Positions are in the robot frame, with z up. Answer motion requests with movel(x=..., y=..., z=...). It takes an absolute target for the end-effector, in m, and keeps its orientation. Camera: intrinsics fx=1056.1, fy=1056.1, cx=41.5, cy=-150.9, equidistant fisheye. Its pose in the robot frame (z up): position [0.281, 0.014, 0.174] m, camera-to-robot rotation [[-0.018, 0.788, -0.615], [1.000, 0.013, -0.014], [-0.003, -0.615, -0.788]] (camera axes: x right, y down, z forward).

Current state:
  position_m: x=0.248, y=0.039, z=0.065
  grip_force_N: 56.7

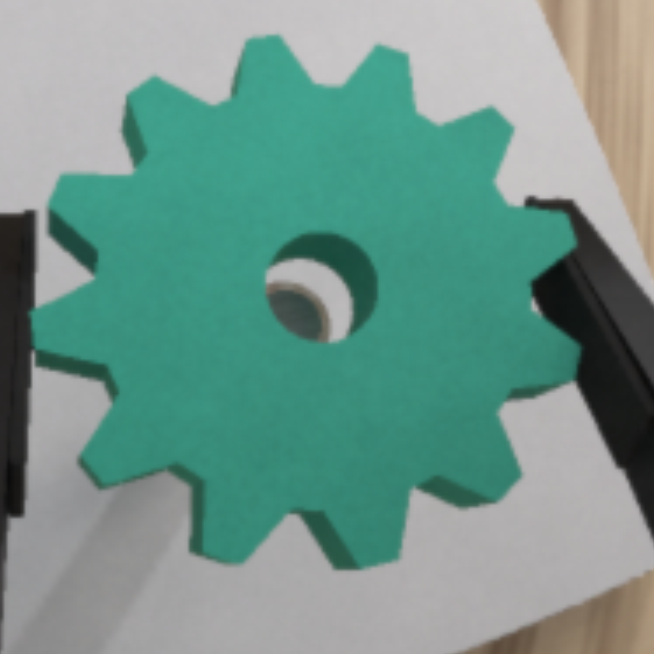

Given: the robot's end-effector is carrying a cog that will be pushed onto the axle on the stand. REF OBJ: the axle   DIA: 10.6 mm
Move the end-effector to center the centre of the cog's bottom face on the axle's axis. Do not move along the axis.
movel(x=0.248, y=0.039, z=0.065)
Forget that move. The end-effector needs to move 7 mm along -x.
movel(x=0.241, y=0.039, z=0.065)
